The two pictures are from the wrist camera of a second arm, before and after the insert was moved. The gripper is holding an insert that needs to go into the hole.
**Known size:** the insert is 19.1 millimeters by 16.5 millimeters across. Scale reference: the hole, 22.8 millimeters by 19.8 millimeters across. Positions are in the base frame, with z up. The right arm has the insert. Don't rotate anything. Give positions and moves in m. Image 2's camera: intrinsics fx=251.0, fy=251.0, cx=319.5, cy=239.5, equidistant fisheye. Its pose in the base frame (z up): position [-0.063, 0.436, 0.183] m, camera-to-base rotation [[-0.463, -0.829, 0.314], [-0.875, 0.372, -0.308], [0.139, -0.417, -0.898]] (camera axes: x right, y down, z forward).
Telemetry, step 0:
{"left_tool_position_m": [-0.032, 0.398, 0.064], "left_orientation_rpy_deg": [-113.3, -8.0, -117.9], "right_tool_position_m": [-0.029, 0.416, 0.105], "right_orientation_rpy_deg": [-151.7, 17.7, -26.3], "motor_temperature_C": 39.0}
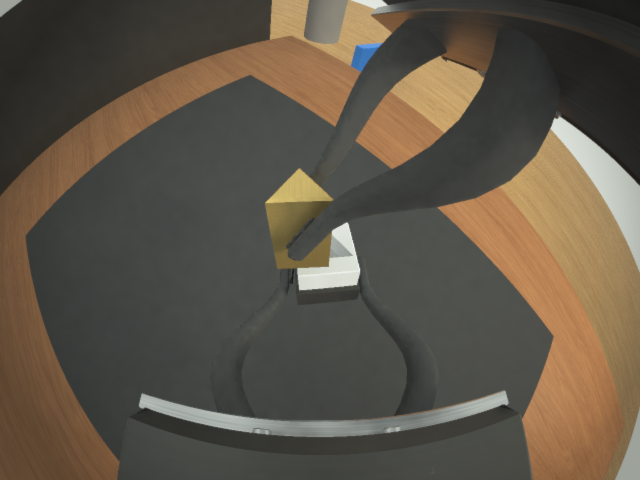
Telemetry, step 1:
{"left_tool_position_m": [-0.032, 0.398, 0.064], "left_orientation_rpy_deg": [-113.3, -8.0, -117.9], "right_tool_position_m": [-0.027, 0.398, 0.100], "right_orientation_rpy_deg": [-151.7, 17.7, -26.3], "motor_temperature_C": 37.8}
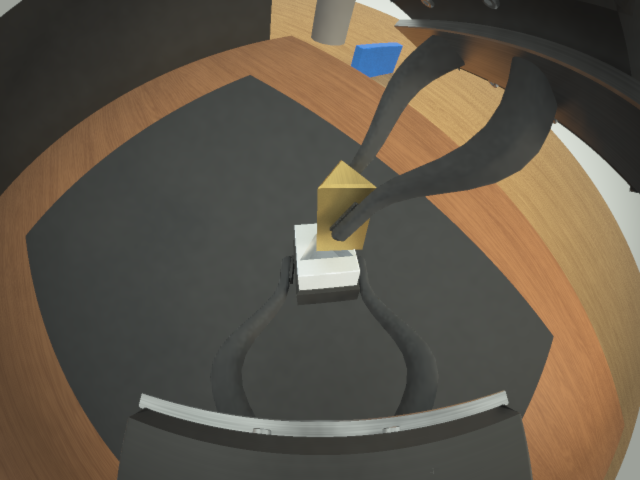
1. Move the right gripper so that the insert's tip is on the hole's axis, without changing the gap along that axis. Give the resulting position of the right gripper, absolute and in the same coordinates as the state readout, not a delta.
[-0.025, 0.403, 0.099]
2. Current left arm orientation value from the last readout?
[-113.3, -8.0, -117.9]
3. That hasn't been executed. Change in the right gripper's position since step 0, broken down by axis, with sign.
[0.002, -0.018, -0.005]
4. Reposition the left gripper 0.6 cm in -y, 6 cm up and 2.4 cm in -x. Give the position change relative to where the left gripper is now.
[-0.024, -0.006, 0.060]
